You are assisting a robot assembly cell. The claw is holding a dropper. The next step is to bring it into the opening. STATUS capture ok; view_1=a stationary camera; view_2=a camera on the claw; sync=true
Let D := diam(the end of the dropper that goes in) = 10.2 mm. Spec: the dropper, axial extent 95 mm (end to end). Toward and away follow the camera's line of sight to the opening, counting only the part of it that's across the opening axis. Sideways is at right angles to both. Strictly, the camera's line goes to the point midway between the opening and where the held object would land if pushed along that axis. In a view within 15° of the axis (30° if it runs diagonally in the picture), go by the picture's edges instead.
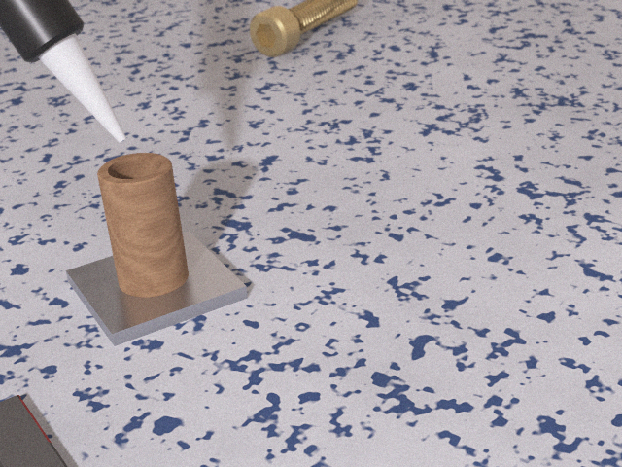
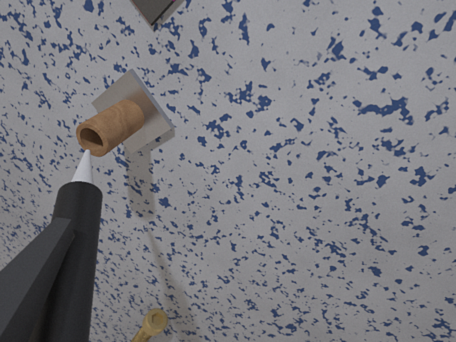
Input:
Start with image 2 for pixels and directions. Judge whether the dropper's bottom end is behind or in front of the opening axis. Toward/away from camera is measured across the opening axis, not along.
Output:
In front

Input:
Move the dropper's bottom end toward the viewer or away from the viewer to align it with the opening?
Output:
Away

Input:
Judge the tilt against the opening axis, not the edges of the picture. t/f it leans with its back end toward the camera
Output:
true

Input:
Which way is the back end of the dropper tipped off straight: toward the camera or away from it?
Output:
The back end is tipped toward the camera.

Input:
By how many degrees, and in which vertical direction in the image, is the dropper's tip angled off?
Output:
26.5° up

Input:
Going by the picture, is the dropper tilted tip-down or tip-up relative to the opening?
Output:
tip-up

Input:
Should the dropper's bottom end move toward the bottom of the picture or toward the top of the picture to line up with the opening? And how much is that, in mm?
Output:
Up, 3.0 mm

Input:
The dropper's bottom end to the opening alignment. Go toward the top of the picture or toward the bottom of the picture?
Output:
Up

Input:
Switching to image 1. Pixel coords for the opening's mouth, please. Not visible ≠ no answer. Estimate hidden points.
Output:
(134, 167)

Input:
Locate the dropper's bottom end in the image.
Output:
(122, 140)

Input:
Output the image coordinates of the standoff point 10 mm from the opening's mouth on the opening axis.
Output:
(127, 128)

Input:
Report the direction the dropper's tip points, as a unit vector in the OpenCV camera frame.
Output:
[0.55, 0.82, 0.18]

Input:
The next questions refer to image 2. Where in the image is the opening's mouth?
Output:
(91, 140)

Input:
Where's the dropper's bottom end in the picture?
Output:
(87, 151)

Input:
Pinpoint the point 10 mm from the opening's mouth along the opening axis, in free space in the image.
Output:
(75, 150)

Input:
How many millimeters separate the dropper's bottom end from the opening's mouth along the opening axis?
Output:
6.0 mm

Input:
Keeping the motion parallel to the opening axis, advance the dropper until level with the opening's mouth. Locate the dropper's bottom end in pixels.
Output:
(96, 145)

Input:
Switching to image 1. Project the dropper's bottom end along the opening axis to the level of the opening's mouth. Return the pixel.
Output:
(127, 163)
